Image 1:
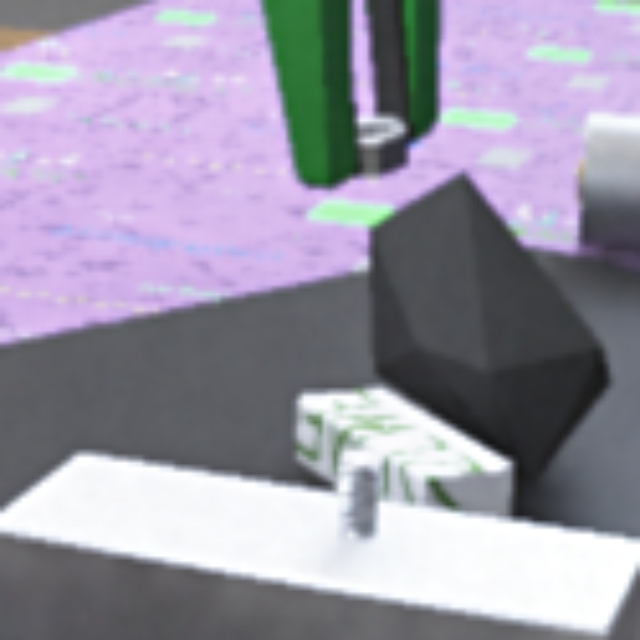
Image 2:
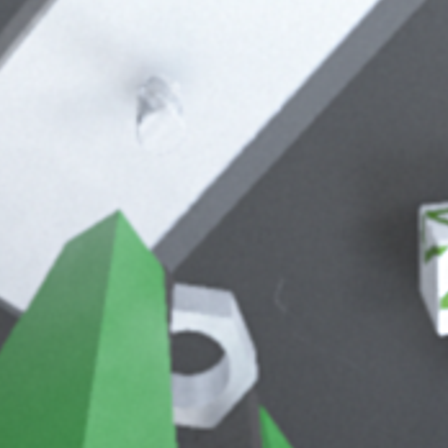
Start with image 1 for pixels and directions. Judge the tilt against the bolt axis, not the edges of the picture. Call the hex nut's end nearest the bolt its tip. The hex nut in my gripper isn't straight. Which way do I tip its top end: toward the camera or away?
Away from the camera.

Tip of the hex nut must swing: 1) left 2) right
1

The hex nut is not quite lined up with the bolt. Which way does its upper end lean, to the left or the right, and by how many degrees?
To the left, 8°

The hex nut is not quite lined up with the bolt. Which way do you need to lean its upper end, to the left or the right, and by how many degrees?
To the right, 8°

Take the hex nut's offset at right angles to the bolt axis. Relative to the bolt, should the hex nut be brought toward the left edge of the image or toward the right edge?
It should be brought toward the right edge.

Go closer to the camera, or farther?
Closer.

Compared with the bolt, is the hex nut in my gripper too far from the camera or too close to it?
It's too far from the camera.
